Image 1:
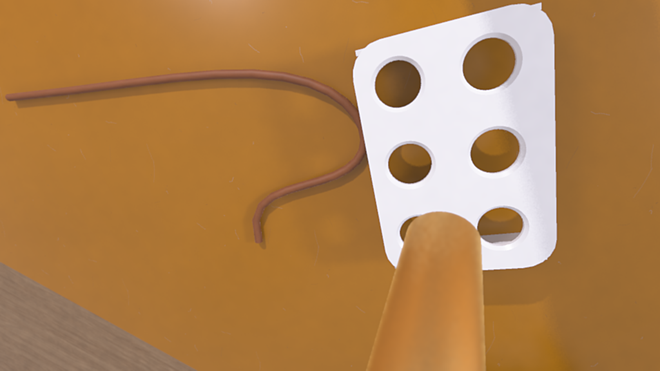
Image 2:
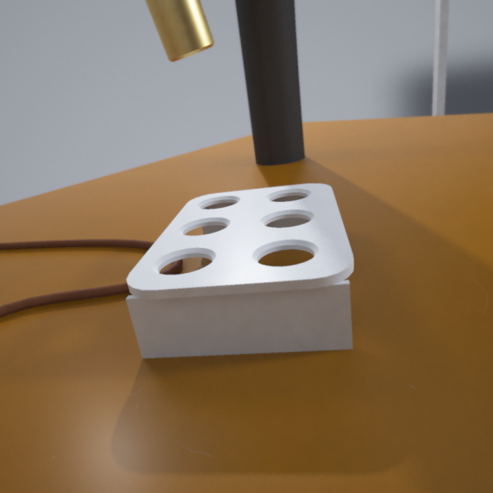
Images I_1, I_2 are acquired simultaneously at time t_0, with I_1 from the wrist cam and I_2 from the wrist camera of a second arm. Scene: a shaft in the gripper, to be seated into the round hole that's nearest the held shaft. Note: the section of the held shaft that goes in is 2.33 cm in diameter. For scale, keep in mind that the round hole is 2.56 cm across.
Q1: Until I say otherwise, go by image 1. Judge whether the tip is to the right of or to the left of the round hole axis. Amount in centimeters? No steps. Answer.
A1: 1.0 cm right
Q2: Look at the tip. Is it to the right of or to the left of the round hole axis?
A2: right
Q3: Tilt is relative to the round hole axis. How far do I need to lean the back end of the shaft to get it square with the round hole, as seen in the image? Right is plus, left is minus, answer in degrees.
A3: 10°
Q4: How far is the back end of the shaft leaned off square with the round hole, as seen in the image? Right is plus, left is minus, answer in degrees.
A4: -10°
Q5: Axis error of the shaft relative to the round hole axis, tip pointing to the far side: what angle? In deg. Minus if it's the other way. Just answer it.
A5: -8
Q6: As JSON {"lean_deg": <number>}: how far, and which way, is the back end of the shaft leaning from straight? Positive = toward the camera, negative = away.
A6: {"lean_deg": -8}
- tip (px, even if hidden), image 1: [442, 239]
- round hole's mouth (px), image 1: [409, 165]
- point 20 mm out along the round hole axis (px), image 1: [409, 176]
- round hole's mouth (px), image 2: [204, 226]
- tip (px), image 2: [192, 54]
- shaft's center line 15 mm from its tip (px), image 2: [180, 20]
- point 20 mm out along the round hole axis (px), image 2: [198, 191]
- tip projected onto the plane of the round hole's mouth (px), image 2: [221, 225]
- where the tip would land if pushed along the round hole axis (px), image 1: [427, 166]
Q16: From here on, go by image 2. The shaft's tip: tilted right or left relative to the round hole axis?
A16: right
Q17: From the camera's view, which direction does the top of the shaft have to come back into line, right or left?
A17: Right
